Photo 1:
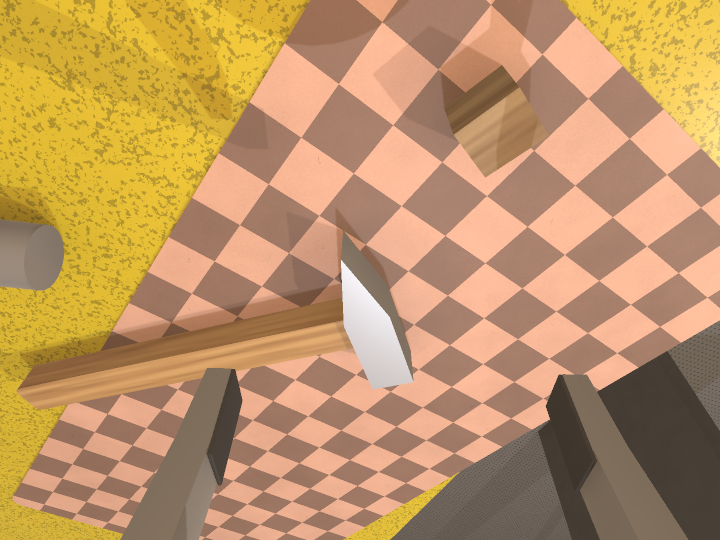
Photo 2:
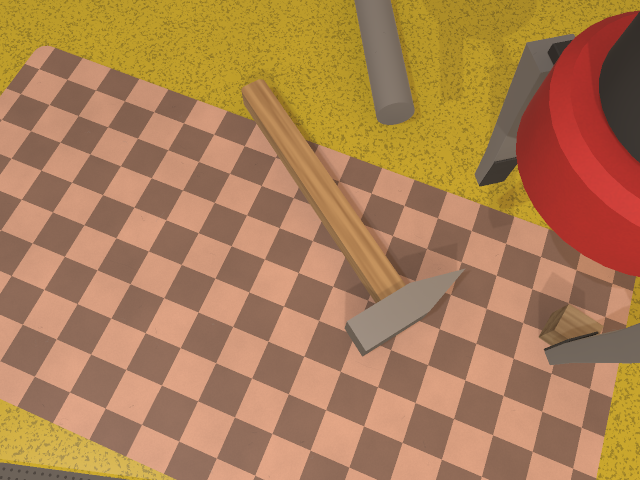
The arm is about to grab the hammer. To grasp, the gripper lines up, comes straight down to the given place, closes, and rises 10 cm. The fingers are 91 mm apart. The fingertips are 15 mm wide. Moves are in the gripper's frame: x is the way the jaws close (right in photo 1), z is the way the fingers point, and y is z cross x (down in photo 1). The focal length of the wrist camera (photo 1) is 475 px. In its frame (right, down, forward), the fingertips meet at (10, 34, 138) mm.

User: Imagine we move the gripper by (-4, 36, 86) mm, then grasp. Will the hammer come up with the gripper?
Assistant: Yes
